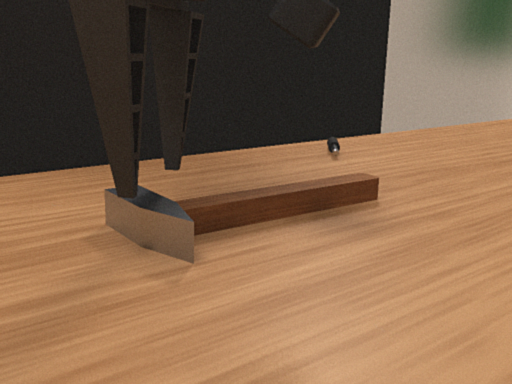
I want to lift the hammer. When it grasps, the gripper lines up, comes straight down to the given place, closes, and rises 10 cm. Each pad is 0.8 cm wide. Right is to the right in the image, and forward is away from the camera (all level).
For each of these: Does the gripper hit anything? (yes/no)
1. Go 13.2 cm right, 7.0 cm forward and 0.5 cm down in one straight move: no
